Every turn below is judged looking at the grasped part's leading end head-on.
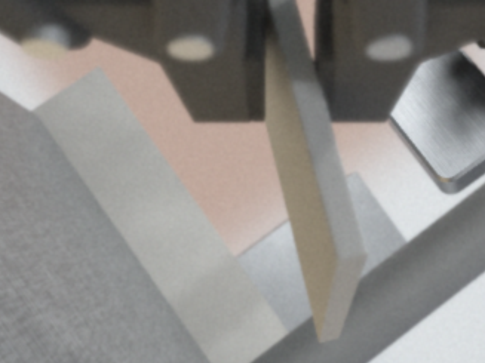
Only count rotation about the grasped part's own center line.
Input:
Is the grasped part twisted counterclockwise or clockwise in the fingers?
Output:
Clockwise
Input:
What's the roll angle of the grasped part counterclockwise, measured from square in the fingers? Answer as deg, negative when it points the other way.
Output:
-13
